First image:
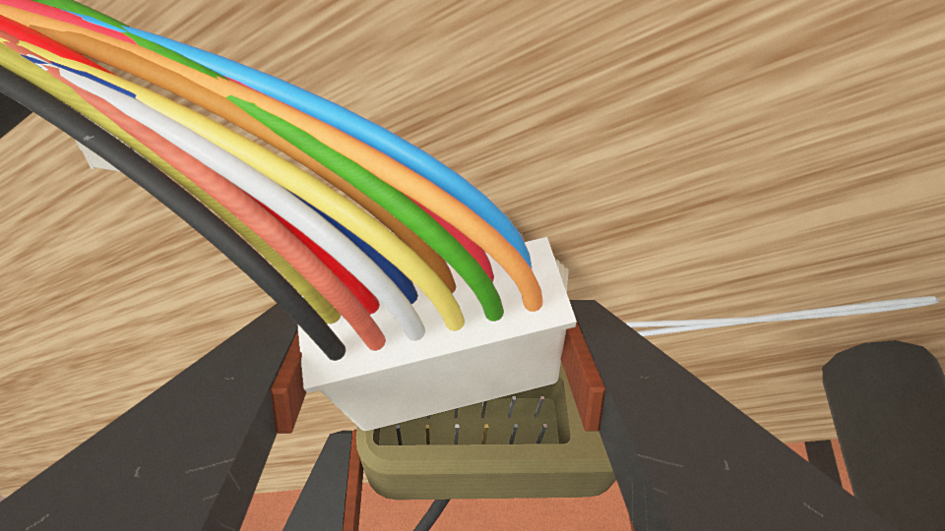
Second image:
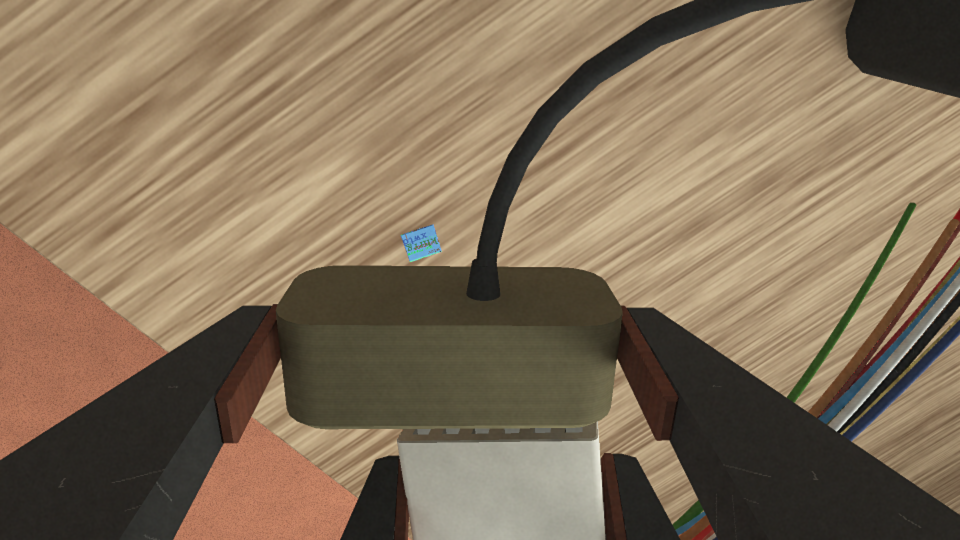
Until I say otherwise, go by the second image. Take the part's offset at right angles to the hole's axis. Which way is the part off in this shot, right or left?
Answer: It's off to the right.
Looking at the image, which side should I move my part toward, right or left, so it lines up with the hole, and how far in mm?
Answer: Left, 3.7 mm
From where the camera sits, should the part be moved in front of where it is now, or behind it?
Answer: in front
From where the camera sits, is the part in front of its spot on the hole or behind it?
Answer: behind
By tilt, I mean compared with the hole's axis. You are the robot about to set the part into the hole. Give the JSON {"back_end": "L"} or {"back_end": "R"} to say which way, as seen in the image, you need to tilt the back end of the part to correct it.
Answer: {"back_end": "L"}
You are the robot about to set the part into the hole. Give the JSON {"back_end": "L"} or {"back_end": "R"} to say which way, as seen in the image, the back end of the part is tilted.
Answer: {"back_end": "R"}
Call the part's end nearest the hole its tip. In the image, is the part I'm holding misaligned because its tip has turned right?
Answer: No
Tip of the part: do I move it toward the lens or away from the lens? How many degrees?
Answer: Toward the lens, 6.7°
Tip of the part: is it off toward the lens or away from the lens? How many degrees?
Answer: Away from the lens, 6.7°
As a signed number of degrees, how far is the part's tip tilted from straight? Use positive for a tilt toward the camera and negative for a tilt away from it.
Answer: -6.7°
